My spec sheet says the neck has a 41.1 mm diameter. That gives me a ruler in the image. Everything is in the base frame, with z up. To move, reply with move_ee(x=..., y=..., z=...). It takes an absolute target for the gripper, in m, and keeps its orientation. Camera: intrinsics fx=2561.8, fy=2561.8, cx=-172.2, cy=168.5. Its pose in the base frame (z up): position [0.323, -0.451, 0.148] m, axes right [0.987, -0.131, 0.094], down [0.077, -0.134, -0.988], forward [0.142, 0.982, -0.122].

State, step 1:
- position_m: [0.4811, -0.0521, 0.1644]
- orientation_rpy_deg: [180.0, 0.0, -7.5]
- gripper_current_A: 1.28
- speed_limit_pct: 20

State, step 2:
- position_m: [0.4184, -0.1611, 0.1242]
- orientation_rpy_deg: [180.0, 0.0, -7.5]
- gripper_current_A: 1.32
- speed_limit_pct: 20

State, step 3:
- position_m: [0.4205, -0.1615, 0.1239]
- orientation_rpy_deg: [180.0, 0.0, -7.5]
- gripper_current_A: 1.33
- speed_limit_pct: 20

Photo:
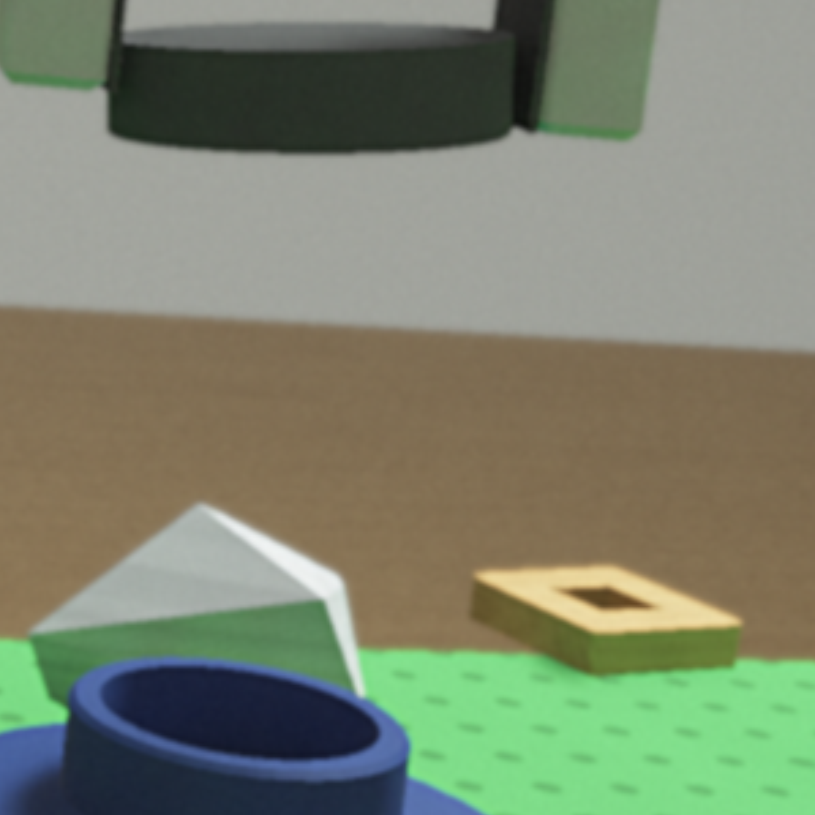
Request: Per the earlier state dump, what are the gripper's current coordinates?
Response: [0.4205, -0.1615, 0.1239]

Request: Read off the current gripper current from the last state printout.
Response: 1.33 A

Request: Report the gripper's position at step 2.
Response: [0.4184, -0.1611, 0.1242]

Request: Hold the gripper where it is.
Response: move_ee(x=0.4205, y=-0.1615, z=0.1239)
